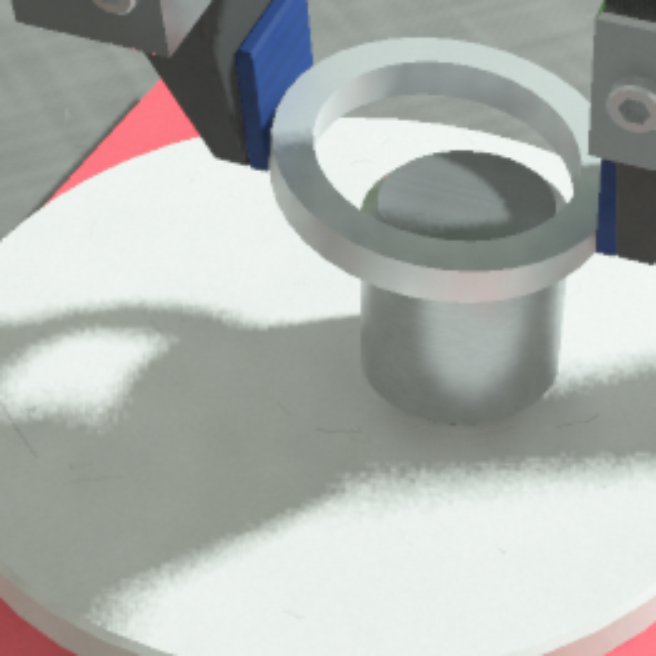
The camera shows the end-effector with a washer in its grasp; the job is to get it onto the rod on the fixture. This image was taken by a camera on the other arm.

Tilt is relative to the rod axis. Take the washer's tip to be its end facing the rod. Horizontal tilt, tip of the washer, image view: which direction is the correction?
Right
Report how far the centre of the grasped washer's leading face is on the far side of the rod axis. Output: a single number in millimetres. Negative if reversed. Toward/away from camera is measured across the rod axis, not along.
0
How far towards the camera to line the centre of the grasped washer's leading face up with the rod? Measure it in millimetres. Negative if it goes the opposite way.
0
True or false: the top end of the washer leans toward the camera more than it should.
True
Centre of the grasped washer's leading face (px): (442, 179)
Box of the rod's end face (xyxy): [377, 150, 555, 256]
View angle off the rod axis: 53°
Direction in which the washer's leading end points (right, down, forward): [-0.16, 0.70, 0.70]
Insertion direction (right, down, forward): [-0.05, 0.77, 0.63]
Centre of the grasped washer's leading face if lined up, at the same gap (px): (468, 178)
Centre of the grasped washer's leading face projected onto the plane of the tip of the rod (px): (442, 202)
